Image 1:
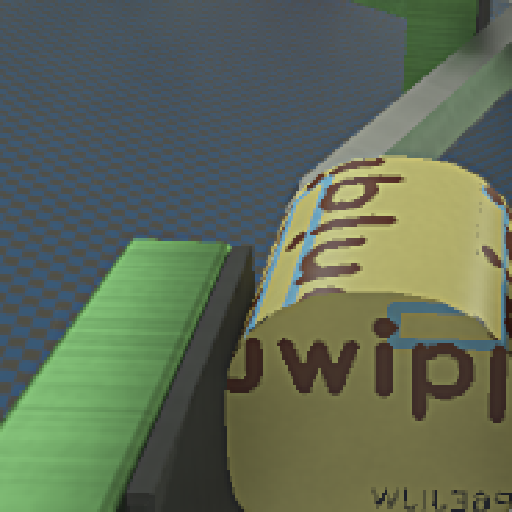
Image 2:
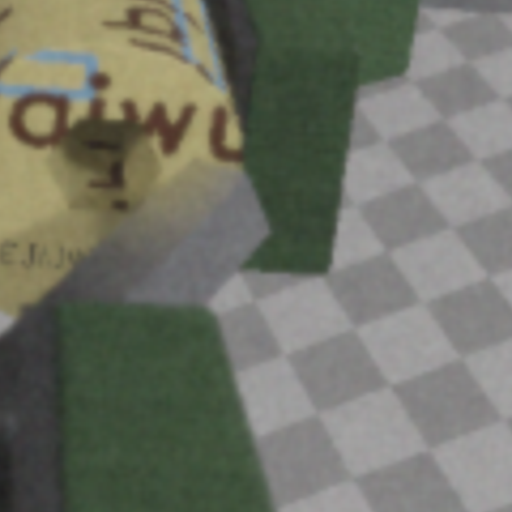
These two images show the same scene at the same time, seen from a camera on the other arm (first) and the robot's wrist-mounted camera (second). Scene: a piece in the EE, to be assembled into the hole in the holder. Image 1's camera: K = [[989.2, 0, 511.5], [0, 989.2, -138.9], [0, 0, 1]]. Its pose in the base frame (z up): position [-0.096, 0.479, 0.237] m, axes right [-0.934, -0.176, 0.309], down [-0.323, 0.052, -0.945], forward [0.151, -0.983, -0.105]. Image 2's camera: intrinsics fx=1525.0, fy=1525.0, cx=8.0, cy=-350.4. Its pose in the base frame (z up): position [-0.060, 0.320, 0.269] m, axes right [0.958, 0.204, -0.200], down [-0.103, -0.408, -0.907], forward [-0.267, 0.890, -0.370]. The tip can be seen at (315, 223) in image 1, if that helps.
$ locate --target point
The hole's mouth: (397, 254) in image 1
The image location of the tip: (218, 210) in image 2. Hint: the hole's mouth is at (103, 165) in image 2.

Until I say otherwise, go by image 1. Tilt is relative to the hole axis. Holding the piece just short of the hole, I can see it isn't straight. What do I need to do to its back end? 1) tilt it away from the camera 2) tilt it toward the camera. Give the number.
1
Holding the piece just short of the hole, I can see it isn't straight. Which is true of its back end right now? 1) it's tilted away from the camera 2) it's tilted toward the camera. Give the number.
2
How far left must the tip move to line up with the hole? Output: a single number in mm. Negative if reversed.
-7.4
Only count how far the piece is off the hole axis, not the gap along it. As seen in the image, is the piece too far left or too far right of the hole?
Too far left
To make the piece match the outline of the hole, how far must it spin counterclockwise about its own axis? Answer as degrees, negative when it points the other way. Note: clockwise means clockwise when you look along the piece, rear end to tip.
-2
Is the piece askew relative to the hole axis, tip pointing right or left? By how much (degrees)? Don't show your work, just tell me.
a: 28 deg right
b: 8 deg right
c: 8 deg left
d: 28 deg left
d
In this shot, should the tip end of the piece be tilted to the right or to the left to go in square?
It should be tilted to the right.
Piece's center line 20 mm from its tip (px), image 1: (444, 107)
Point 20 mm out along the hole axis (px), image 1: (419, 127)
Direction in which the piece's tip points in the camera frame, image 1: [-0.50, 0.30, -0.81]
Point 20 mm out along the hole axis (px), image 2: (122, 361)
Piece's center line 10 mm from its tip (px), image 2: (157, 273)
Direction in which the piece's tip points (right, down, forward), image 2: [0.50, -0.07, 0.86]
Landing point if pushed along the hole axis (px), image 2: (211, 176)
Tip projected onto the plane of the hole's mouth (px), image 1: (305, 253)
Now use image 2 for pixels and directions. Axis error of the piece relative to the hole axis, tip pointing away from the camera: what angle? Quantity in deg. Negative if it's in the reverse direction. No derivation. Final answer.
14
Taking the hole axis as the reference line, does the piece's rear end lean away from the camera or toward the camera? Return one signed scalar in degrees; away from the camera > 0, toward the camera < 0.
-14
